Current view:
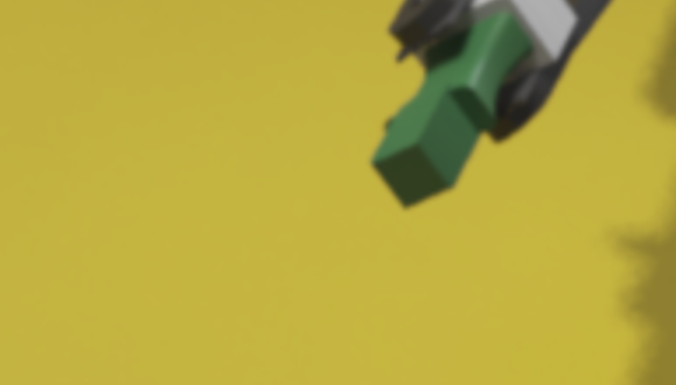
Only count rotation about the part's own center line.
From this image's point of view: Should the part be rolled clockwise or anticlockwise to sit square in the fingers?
Anticlockwise
